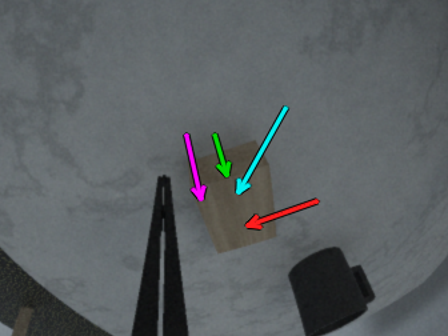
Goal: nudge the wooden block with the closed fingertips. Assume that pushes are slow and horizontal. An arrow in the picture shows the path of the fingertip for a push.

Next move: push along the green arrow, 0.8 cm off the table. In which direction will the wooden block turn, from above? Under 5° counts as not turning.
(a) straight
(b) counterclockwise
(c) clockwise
a
